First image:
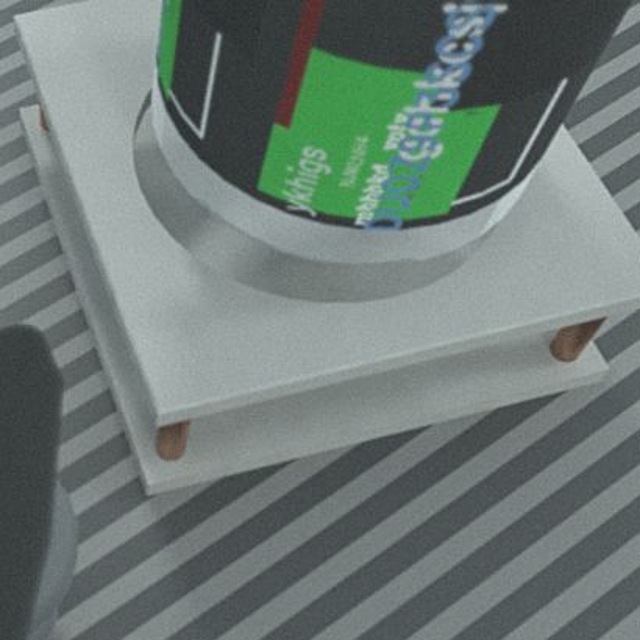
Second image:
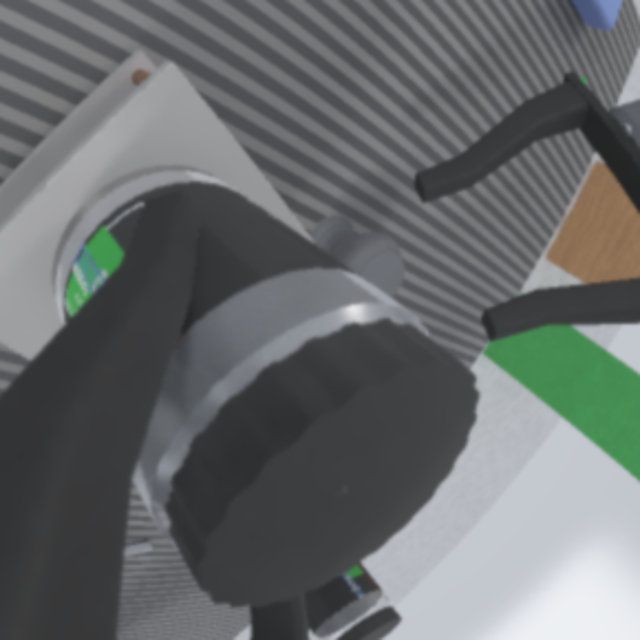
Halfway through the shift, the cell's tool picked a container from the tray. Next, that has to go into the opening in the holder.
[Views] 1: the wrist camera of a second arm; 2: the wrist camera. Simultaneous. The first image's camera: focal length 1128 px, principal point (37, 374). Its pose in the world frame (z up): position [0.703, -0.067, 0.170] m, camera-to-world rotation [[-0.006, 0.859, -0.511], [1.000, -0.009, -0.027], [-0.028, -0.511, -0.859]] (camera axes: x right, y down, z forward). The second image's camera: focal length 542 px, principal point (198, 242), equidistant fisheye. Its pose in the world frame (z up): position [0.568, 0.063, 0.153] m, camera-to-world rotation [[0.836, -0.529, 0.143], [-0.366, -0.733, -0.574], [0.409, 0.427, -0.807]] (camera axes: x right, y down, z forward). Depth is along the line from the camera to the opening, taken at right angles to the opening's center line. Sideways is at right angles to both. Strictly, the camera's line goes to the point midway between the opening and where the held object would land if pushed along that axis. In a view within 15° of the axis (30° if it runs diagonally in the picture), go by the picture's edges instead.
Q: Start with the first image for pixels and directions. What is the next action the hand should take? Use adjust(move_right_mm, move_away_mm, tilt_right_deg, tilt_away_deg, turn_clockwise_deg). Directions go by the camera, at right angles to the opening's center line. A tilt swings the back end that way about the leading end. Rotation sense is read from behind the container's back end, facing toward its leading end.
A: adjust(-1.9, -0.9, -1, 1, 0)

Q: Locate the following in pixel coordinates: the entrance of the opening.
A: (317, 150)

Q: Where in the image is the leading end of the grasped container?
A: (338, 119)

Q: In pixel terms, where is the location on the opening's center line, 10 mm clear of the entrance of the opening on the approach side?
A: (329, 107)

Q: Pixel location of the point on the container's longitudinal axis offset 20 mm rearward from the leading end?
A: (369, 23)

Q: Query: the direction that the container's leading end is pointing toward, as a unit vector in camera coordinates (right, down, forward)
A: [0.01, 0.49, 0.87]

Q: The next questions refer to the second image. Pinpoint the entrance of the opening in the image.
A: (157, 267)

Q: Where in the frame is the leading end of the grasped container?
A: (162, 274)

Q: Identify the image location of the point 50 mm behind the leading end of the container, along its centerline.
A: (255, 385)

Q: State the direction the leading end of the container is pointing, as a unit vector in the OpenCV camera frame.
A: [-0.42, -0.40, 0.81]

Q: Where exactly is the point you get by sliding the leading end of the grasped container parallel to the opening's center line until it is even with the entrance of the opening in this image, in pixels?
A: (154, 262)

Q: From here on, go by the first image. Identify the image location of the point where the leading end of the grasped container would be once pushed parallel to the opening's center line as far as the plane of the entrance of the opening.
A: (330, 149)
